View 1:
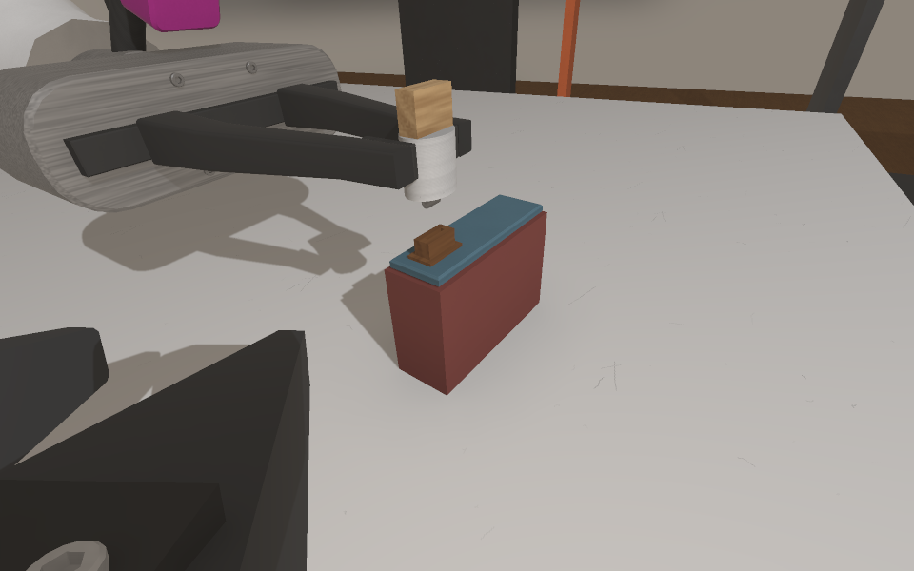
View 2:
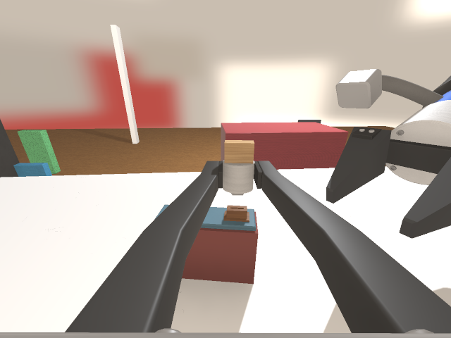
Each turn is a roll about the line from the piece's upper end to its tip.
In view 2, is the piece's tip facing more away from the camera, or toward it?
Away
